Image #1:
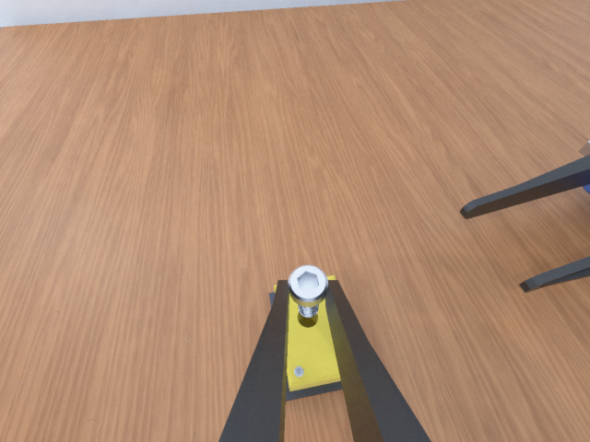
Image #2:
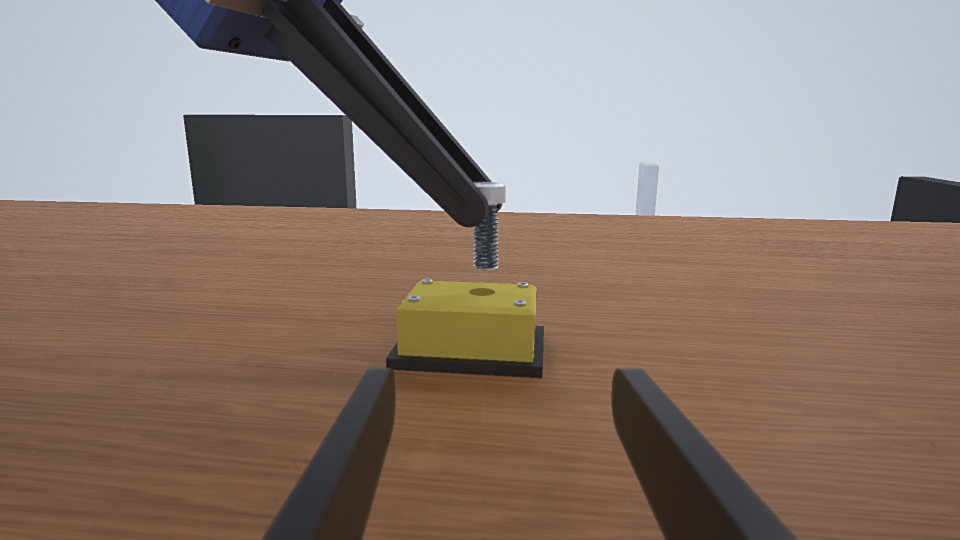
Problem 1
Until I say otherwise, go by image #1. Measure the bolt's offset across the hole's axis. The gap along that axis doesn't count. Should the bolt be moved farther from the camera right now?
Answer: No

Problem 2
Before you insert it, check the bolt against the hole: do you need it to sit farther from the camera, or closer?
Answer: Closer

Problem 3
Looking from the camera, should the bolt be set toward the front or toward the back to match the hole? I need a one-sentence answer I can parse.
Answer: It should be set toward the front.

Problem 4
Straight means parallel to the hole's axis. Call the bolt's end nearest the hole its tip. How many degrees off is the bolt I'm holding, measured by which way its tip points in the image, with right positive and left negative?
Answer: 2°

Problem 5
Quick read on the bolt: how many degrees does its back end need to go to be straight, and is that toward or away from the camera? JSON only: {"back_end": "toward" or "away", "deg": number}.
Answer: {"back_end": "away", "deg": 2}

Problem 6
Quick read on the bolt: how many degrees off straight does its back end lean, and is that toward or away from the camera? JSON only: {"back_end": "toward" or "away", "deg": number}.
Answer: {"back_end": "toward", "deg": 2}

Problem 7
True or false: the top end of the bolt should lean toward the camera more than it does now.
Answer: False
